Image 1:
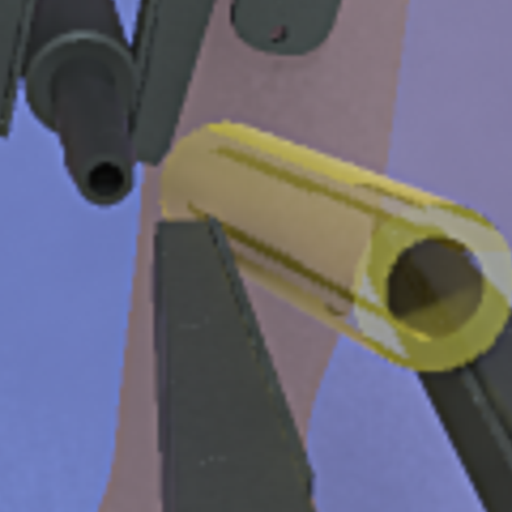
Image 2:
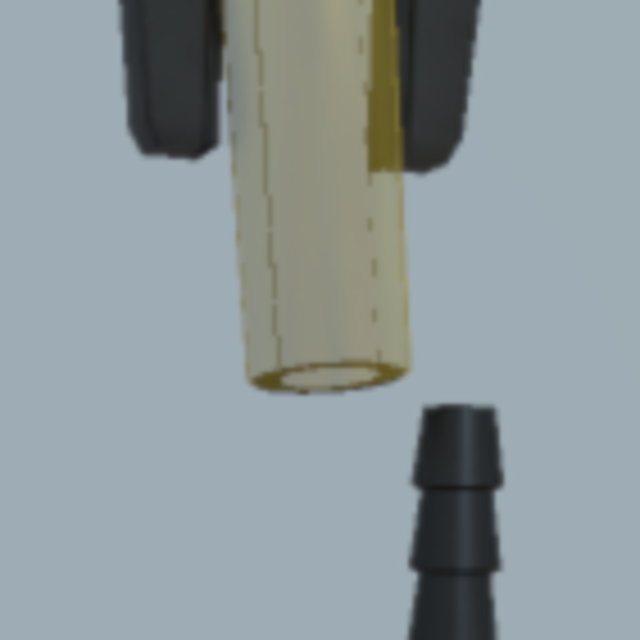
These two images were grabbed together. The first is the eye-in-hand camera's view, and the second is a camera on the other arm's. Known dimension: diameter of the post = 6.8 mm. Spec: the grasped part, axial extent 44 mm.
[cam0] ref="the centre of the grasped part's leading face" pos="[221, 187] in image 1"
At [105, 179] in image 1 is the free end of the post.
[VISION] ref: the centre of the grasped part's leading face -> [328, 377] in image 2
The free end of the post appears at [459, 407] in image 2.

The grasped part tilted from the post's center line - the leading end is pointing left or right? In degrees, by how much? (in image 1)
left, 14 degrees
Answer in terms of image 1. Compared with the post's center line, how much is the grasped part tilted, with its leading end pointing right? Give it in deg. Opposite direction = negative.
-14
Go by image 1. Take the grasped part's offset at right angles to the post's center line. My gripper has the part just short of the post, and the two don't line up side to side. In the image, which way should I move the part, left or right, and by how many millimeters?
Left, 9.7 mm
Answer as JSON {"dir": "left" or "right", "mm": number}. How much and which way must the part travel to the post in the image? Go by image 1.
{"dir": "left", "mm": 9.7}
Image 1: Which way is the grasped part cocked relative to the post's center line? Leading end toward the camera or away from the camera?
away
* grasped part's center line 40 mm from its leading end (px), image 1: [412, 277]
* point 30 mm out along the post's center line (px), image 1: [143, 329]
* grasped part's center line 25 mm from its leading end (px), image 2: [308, 21]
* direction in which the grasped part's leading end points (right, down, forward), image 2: [0.10, 0.95, 0.29]
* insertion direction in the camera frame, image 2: [-0.03, 1.00, 0.02]
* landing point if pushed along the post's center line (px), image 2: [327, 401]
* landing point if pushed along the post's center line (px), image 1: [218, 179]
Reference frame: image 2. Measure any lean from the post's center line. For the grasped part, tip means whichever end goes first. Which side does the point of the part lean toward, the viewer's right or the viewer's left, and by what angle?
The viewer's right, 4°
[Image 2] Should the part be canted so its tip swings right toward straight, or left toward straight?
Left
